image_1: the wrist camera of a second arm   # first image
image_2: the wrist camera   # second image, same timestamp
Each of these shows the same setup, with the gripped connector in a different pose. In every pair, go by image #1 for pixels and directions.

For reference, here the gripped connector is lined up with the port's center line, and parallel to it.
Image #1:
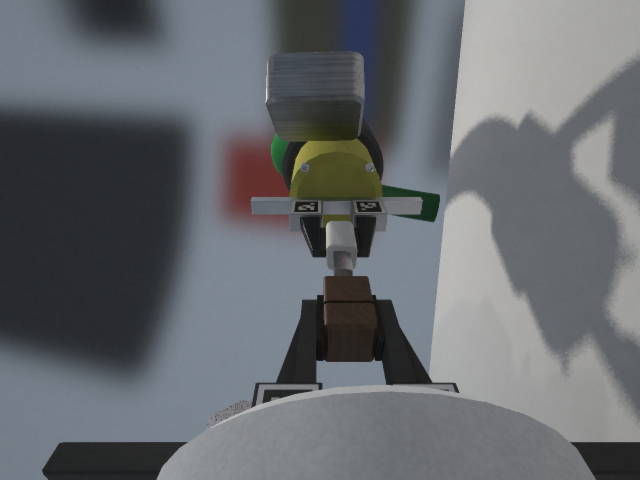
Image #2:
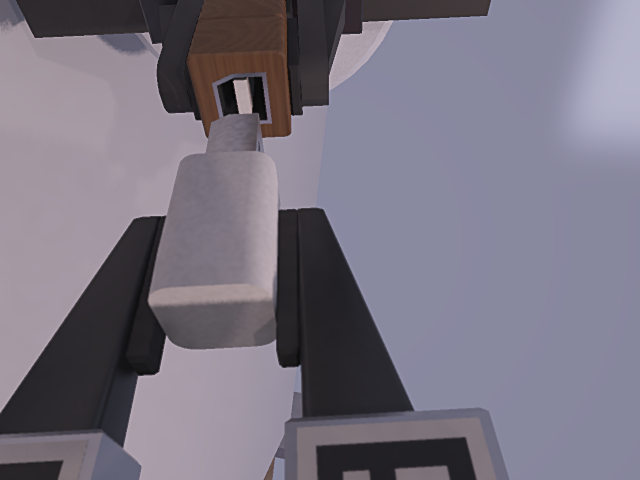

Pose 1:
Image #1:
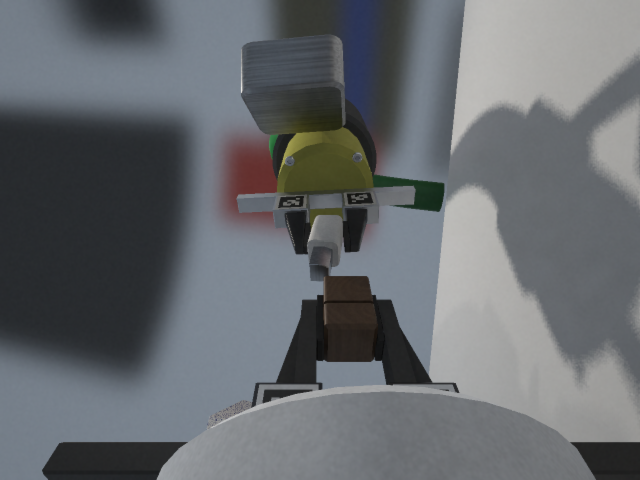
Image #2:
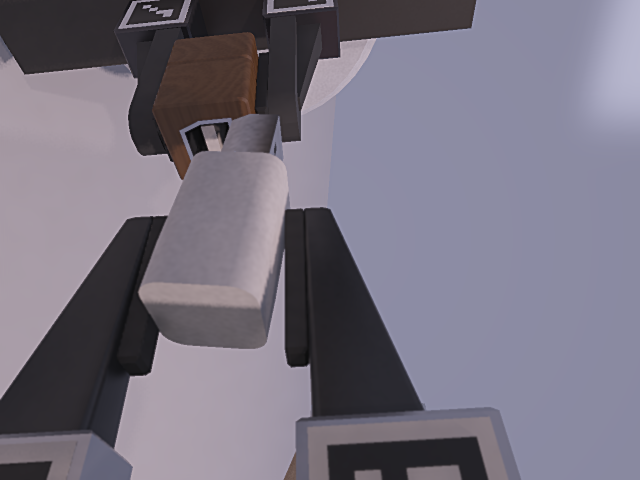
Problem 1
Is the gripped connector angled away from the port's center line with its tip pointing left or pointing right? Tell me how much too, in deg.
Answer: 8° left
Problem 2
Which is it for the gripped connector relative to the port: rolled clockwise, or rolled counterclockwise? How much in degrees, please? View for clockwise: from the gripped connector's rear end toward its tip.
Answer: 3° clockwise
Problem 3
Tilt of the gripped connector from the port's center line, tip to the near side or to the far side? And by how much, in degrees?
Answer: 1° to the far side
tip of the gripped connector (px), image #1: [319, 273]

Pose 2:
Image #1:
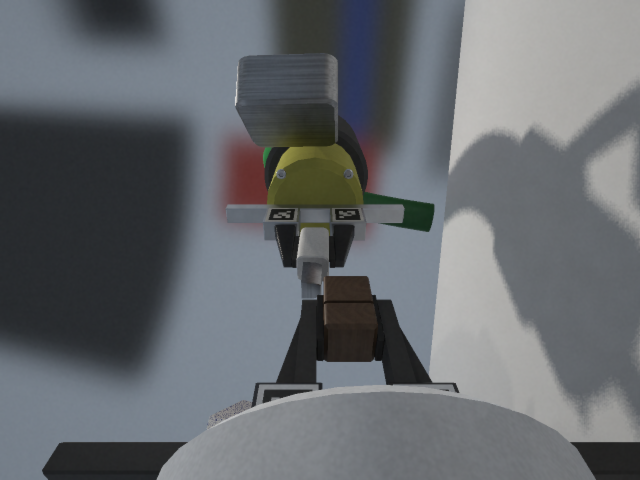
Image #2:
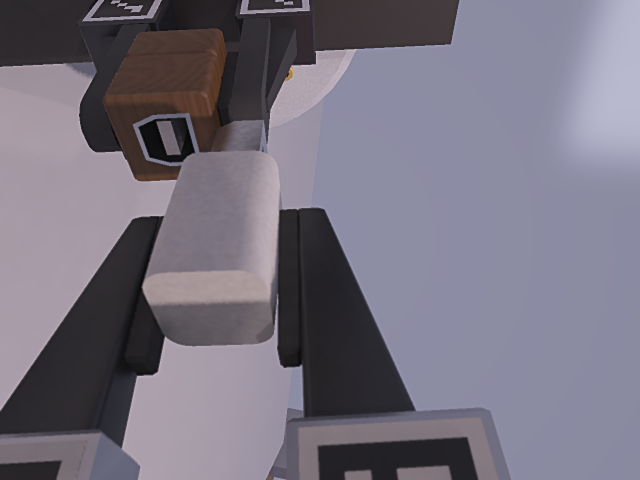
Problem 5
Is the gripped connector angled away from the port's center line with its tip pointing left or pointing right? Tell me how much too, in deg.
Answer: 2° left
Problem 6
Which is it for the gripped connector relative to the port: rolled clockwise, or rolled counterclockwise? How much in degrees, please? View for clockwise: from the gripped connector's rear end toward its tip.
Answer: 0°
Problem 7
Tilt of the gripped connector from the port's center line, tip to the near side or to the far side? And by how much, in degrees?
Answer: 3° to the far side
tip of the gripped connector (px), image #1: [311, 291]

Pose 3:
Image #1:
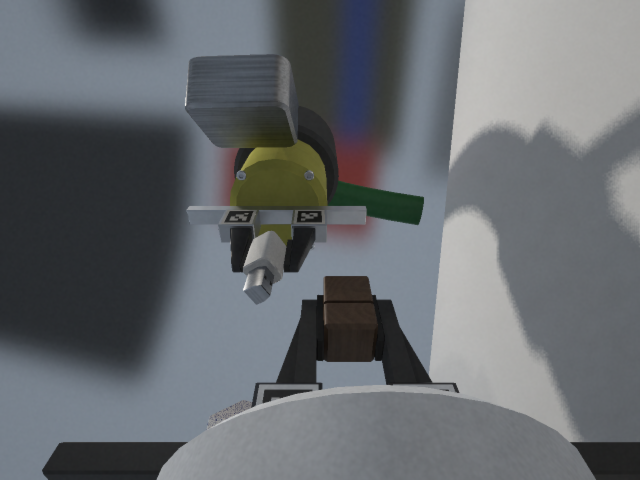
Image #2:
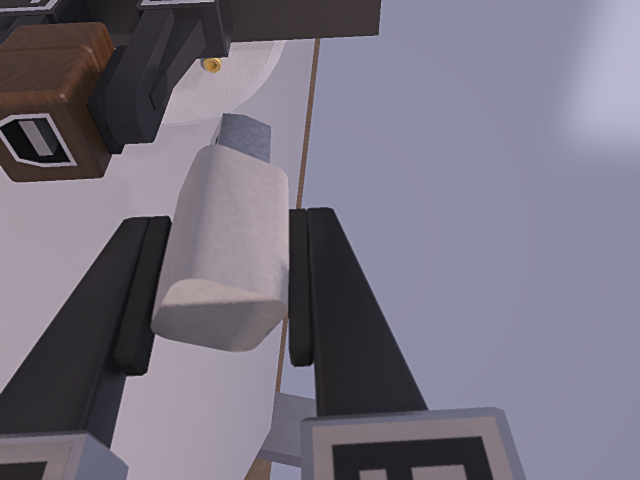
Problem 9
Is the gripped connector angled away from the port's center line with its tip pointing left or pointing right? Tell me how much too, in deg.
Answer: 0°
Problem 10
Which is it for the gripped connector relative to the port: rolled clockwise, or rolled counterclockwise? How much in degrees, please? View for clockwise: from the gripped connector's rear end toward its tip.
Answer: 31° clockwise
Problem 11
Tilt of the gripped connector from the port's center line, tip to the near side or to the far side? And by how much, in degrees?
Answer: 0°
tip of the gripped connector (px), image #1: [257, 294]

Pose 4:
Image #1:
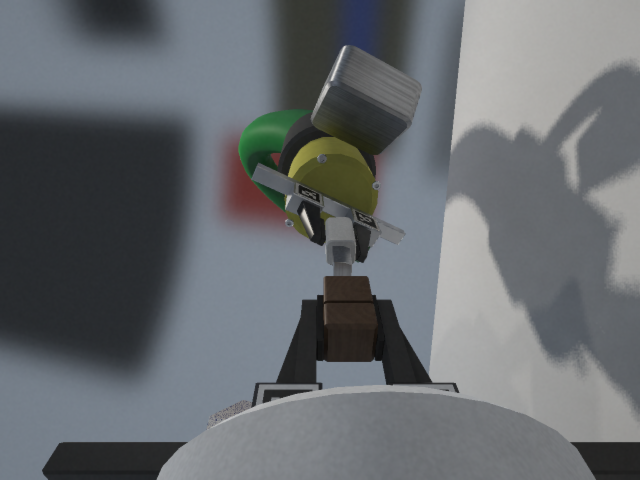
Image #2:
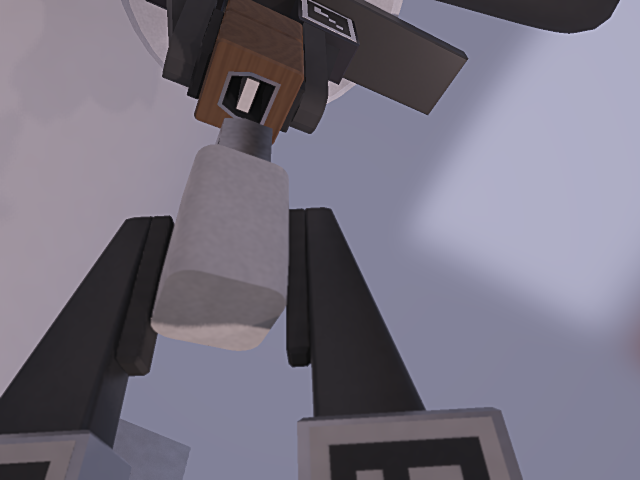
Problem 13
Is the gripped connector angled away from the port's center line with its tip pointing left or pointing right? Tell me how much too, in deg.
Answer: 0°
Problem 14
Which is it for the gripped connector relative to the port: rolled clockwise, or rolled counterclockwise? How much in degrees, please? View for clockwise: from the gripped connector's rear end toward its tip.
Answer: 0°
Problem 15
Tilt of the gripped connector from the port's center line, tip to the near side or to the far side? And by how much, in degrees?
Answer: 0°
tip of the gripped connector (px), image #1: [342, 270]

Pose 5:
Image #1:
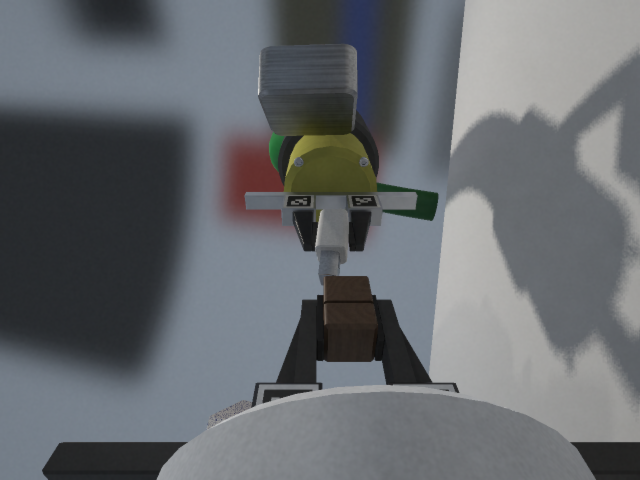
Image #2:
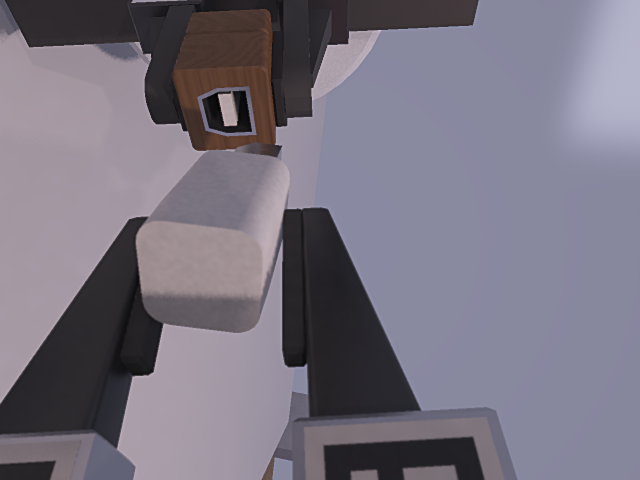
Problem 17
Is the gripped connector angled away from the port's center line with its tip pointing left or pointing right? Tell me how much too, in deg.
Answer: 7° left
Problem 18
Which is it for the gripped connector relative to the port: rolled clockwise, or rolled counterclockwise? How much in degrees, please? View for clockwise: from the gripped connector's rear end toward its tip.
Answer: 7° clockwise
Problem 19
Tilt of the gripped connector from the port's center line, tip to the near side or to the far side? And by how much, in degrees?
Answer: 19° to the far side
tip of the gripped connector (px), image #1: [328, 280]
